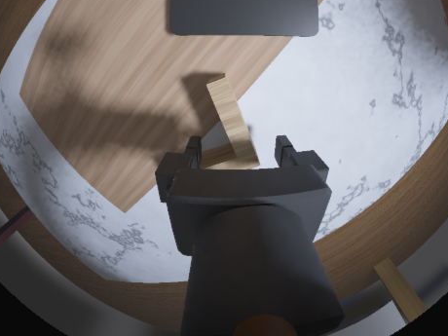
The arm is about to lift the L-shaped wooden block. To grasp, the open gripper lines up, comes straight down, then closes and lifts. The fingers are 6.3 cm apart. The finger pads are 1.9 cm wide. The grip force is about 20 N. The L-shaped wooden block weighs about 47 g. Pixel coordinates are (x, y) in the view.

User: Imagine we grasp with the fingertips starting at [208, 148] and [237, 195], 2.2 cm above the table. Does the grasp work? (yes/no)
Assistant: yes
